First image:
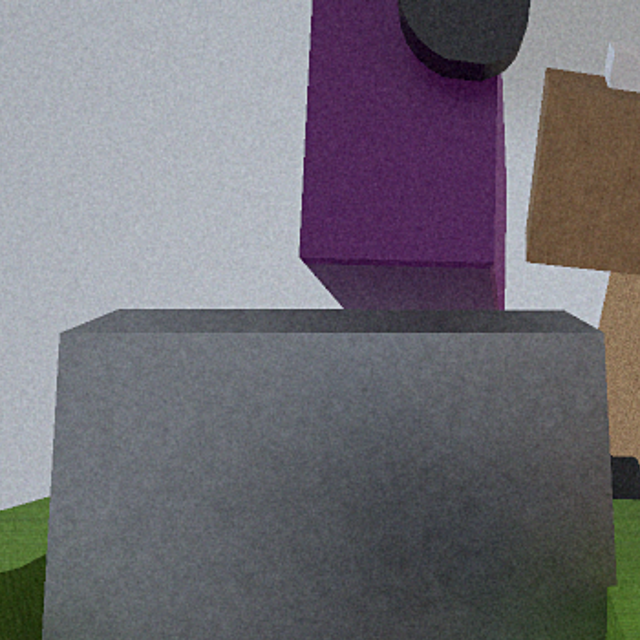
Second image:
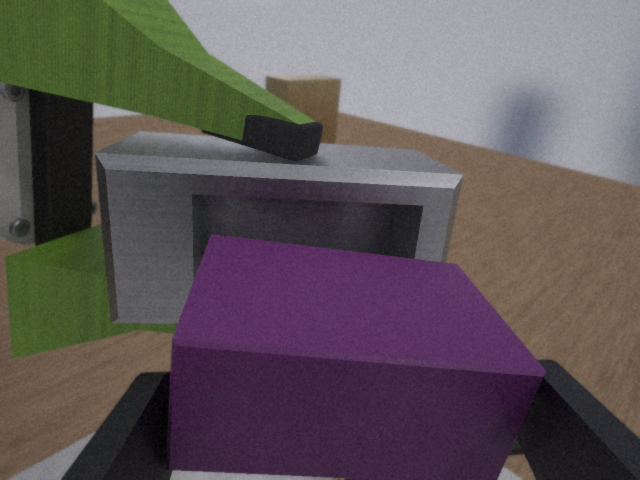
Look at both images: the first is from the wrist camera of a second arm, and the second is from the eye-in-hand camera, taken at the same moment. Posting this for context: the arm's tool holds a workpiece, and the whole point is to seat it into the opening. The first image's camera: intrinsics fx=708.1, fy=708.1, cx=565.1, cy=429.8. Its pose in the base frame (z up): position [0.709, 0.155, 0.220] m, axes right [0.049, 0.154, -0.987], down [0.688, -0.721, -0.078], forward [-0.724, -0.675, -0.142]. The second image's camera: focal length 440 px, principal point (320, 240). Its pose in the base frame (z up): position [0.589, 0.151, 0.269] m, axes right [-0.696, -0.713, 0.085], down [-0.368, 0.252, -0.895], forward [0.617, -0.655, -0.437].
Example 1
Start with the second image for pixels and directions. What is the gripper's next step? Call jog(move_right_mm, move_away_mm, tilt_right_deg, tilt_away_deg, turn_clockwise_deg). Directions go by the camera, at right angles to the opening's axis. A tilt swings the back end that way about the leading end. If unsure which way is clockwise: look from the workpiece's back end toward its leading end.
jog(-1.6, -5.1, 2, -2, -5)
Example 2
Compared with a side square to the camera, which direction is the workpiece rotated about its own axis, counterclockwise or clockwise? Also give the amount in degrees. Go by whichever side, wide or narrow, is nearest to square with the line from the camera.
20° clockwise
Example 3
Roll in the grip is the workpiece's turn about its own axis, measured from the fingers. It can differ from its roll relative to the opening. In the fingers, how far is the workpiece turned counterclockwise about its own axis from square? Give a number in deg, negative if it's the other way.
-11
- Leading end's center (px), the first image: (425, 322)
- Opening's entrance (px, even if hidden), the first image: (388, 403)
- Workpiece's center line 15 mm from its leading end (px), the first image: (429, 210)
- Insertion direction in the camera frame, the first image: [0.04, 0.99, -0.14]
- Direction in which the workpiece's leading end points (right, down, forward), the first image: [-0.01, 0.99, -0.12]
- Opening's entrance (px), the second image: (308, 250)
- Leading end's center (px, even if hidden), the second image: (329, 296)
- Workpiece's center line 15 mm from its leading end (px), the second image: (339, 348)
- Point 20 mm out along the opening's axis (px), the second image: (319, 298)
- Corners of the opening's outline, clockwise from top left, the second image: (192, 194), (423, 205), (407, 298), (193, 293)
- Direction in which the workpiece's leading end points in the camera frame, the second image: [-0.08, -0.39, 0.92]
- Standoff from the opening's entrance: 11.1 mm
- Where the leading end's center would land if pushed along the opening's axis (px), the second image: (321, 270)
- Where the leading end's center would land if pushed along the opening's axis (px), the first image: (427, 407)
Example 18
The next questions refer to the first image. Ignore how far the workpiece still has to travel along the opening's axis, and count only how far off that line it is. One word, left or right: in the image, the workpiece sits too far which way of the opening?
right
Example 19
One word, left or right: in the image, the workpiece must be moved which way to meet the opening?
left
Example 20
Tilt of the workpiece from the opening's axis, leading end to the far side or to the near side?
Far side
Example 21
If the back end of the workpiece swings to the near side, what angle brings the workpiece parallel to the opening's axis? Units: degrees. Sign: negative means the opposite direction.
-2
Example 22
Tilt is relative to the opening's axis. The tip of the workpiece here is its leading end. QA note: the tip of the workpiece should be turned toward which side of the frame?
Right
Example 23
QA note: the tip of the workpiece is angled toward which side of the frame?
Left
